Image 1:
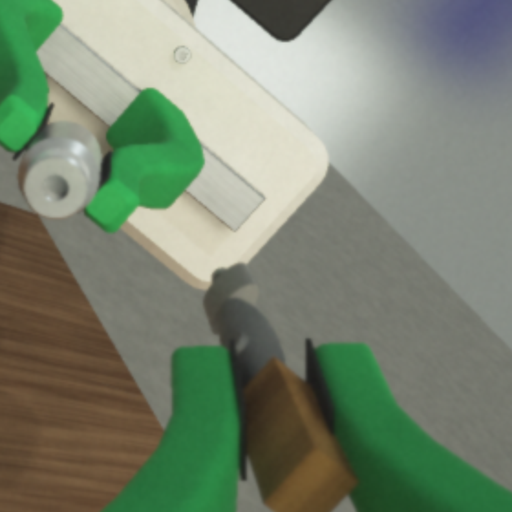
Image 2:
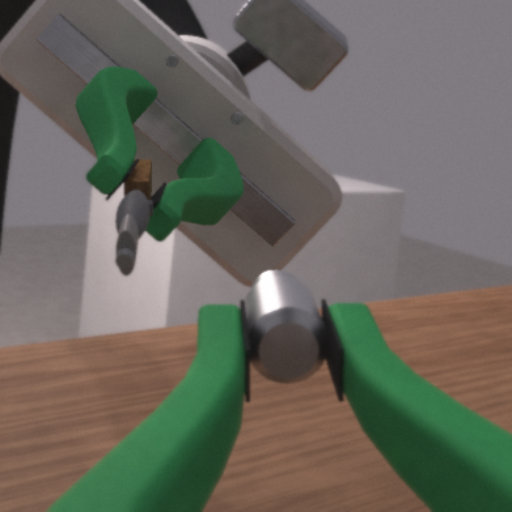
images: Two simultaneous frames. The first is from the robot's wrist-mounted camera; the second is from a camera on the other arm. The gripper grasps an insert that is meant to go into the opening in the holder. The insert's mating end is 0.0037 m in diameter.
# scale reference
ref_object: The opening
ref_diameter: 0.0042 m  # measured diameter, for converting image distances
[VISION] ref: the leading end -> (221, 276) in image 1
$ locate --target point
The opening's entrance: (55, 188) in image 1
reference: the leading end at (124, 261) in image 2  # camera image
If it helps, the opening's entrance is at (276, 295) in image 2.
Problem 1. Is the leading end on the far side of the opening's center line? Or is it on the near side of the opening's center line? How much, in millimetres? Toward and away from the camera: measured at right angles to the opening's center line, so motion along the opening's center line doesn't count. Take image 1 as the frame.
far side, 16 mm

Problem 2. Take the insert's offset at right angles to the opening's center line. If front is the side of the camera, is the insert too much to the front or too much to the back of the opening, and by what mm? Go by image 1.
Too much to the back, 16 mm.

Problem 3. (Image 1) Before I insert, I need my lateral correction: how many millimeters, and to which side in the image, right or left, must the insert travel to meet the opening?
27 mm, left

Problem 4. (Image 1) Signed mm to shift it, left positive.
27 mm
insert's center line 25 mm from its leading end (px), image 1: (245, 335)
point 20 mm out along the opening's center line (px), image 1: (46, 222)
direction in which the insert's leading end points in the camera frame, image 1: [-0.09, -0.18, 0.98]
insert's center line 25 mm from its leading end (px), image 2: (131, 221)
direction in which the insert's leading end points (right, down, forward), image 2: [0.03, 0.19, -0.98]
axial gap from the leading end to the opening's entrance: 2 mm
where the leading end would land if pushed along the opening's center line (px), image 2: (123, 264)
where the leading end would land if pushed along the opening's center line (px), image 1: (220, 273)

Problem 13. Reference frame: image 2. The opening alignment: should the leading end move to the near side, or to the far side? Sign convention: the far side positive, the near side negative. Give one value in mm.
5

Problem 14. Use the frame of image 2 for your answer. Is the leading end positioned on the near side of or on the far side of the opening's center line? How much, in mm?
near side, 5 mm
